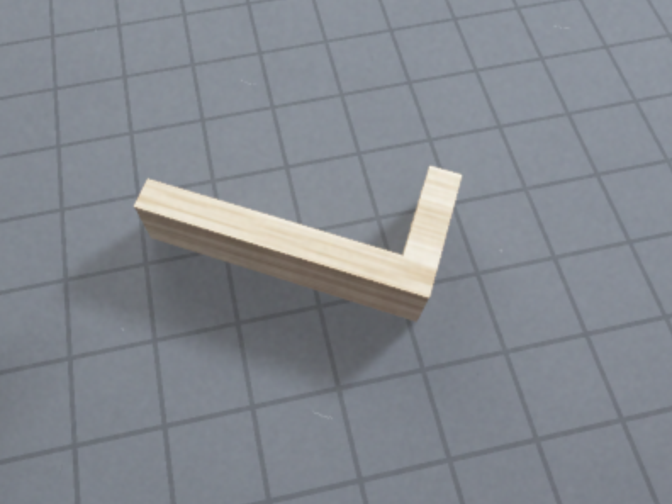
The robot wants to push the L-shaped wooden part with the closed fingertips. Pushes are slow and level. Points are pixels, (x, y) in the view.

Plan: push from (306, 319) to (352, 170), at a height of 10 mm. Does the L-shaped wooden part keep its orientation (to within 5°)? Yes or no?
No
